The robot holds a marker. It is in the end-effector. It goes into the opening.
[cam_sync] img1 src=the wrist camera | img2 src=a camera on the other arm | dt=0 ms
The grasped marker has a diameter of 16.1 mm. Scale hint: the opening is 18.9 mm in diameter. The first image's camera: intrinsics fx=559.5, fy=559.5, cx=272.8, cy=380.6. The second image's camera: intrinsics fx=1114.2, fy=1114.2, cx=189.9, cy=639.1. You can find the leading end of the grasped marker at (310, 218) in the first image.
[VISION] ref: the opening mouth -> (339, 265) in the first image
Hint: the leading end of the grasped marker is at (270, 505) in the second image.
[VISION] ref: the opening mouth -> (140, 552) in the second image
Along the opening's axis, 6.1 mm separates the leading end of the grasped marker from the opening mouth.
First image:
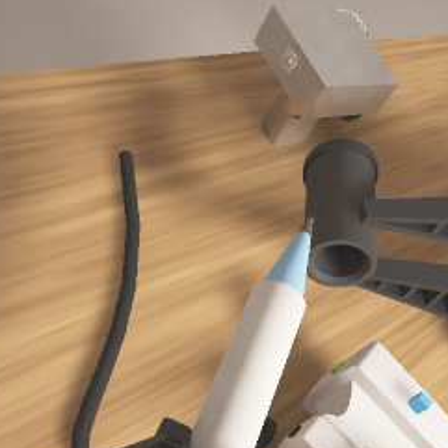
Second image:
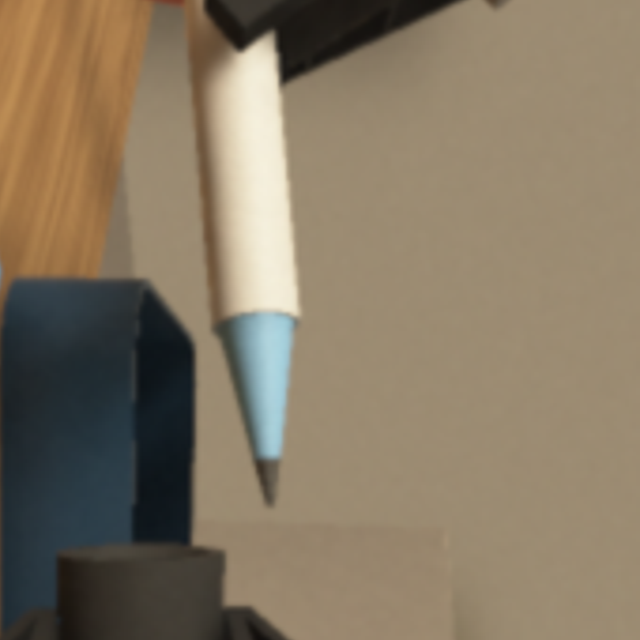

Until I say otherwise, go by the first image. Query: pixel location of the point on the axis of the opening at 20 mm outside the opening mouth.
(339, 310)

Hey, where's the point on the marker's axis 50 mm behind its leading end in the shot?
(259, 347)

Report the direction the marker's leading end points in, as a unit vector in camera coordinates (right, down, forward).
[0.31, -0.84, 0.45]

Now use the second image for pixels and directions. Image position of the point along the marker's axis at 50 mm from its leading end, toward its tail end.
(247, 236)

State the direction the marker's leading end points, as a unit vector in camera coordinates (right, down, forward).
[0.08, 0.99, -0.06]

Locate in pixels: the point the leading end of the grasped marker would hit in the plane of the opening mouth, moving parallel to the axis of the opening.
(270, 539)

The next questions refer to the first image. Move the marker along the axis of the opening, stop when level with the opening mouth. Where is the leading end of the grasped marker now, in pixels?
(311, 203)

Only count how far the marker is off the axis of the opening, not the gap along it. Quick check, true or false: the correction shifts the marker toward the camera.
False

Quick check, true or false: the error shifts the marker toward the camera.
True
